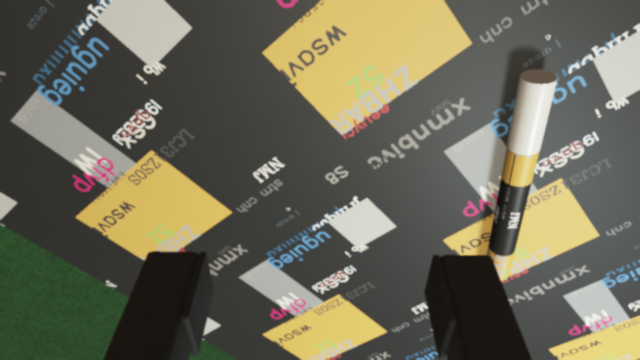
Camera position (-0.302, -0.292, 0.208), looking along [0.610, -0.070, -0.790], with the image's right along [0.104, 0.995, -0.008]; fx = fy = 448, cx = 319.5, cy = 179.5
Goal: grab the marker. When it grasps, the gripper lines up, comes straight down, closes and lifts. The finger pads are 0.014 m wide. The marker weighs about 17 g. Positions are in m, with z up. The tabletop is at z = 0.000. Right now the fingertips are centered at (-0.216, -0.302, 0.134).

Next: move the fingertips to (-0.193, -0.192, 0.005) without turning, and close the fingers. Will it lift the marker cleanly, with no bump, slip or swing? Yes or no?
Yes

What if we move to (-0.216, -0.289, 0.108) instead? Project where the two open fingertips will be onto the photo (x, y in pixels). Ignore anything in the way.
(271, 200) and (456, 202)

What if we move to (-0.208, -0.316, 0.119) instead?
(179, 253) and (367, 255)

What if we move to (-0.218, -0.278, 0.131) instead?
(306, 249) and (525, 252)

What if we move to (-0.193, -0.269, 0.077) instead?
(341, 187) and (486, 189)

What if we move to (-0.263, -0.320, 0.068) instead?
(156, 5) and (334, 7)

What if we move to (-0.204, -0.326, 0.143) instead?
(123, 337) and (337, 340)

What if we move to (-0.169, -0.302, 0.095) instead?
(262, 273) and (404, 275)
